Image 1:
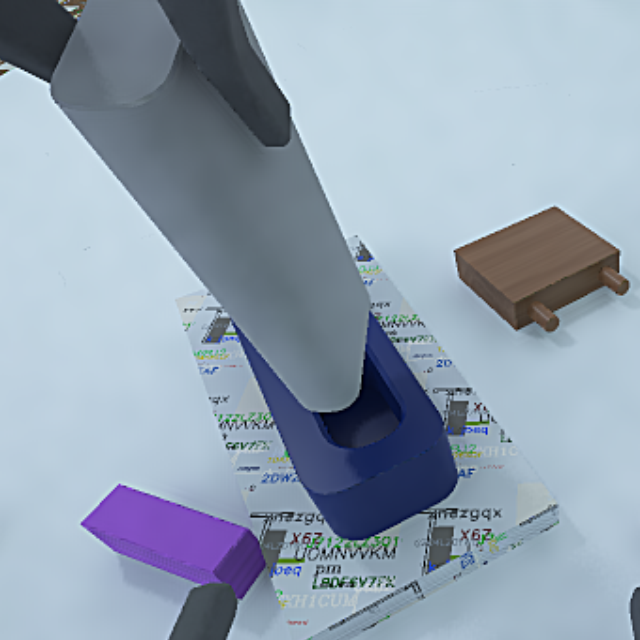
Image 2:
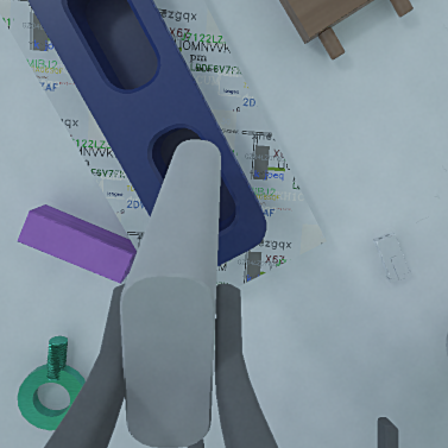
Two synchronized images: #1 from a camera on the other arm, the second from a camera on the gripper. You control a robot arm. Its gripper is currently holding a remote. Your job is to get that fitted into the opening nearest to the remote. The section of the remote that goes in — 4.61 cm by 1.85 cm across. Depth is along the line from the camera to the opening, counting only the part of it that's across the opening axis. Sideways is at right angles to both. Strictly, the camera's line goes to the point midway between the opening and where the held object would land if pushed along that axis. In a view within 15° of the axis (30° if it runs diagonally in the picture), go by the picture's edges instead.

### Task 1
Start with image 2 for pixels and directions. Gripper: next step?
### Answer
Swing the remote's rear end 14 deg toward the top of the picture, pivoting on its tip. Turn it 30 deg counterclockwise, as seen from its rear end. Shift the remote 3.1 mm left and 2.2 mm toward the top of the picture. Then push it straight in.
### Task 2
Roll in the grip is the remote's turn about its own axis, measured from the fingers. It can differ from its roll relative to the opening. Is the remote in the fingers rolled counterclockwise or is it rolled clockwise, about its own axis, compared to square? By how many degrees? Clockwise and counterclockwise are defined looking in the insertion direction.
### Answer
0 deg
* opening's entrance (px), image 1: (347, 387)
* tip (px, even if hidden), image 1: (335, 345)
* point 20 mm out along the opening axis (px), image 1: (327, 342)
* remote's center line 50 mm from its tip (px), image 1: (263, 222)
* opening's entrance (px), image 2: (194, 182)
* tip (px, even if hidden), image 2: (197, 194)
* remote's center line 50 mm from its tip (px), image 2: (186, 257)
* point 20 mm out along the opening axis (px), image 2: (189, 188)
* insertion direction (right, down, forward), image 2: [-0.05, -0.12, 0.99]
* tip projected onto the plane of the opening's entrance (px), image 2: (201, 187)
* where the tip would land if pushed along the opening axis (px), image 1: (355, 392)
